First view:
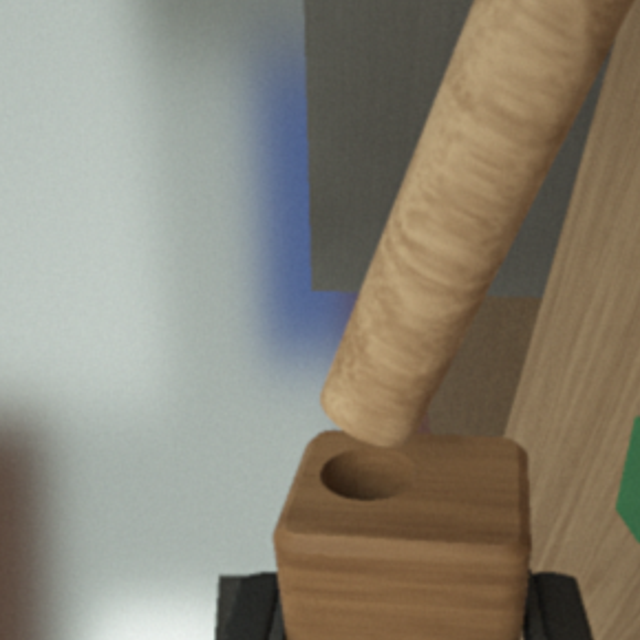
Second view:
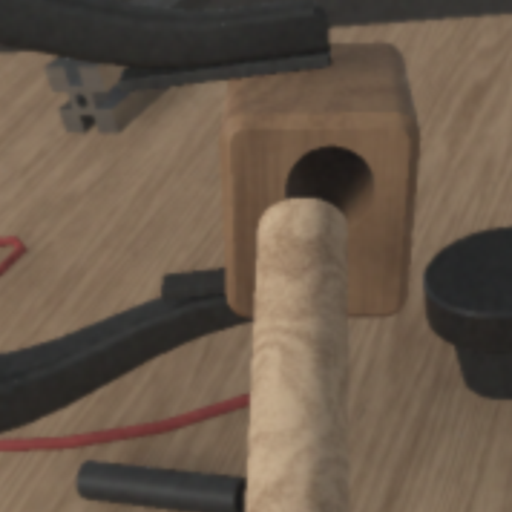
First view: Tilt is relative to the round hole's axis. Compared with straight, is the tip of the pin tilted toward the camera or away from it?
The tip is tilted 5° away from the camera.
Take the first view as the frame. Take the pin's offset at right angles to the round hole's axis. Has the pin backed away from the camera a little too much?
No
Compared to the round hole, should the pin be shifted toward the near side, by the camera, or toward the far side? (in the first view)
Toward the far side, 3.9 mm.
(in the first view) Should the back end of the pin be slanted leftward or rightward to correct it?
It should be slanted leftward.
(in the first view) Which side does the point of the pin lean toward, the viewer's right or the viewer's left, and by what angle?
The viewer's left, 23°
